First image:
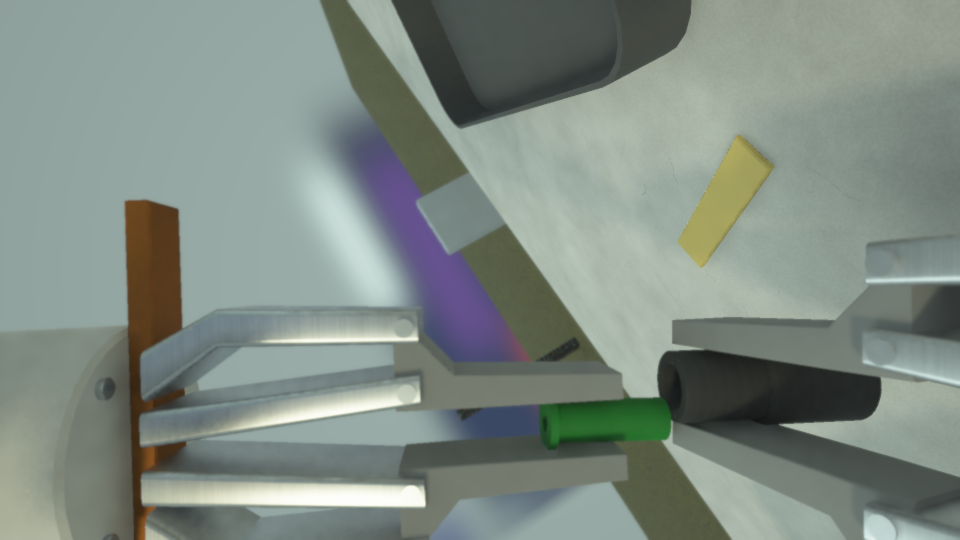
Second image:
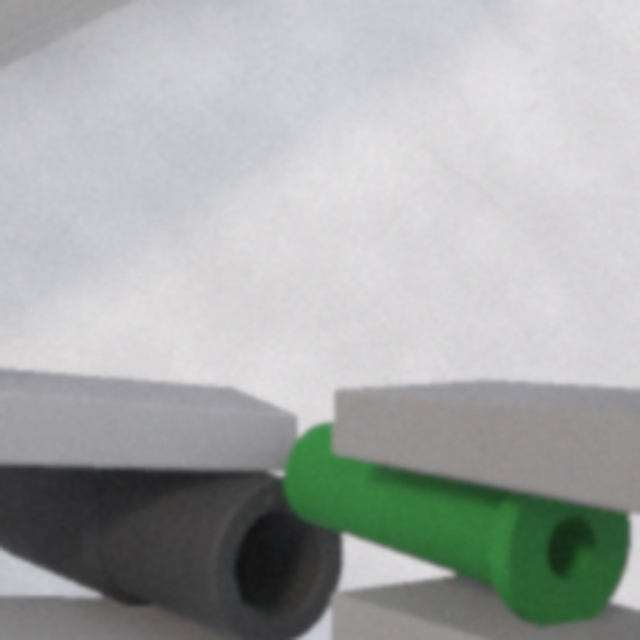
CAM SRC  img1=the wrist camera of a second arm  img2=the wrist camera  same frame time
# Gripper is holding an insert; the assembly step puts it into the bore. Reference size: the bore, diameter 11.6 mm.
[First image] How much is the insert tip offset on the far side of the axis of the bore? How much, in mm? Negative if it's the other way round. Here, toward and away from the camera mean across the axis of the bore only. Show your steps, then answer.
The first image: leading end at [662, 418], bore at [670, 386]
The second image: leading end at [325, 472], bore at [281, 564]
Let g be the gap along the axis, d the offset away from the first image's camera, and s the offset downward in the first image
s ≈ 8.0 mm
In the first image it looks 3.1 mm out along the axis: 0.92 g + 0.39 d - 0.01 s = 3.1
In the second image it looks -10.7 mm across the axis (down is positive): -0.55 d - 0.84 s = -10.7
Solving: g = 0.4 mm, d = 7.2 mm
Answer: 7.2
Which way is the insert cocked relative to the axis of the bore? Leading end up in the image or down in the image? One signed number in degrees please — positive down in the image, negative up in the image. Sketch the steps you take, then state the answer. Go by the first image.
Leading end at [662, 418]
30 mm back along its center line: [550, 420]
If it were straight, that would be at [549, 423]
The difference has a component of 3.2 px up in the image
At about 4.01 px/mm, that's 3.2 / 4.01 = 0.8 mm
Its tail end leans asin(0.8 / 30) = 2° that way, so its leading end points down in the image
Answer: 2
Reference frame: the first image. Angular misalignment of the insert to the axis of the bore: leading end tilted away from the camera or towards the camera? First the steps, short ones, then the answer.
If it were straight, the insert would be seen about 68° from end-on
It's seen about 66° from end-on
Its tail end leans 68 - 66 = 2° towards the camera, so its leading end points away from the camera
Answer: Away
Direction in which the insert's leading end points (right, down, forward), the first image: [1.00, 0.01, 0.10]
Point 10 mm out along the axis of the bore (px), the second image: [349, 587]
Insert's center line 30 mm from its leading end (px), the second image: [556, 543]
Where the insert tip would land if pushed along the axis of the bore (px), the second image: [322, 471]
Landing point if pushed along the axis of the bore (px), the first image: [663, 418]
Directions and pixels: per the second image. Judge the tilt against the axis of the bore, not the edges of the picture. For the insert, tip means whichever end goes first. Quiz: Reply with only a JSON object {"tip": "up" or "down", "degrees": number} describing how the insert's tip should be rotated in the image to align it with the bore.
{"tip": "down", "degrees": 2}
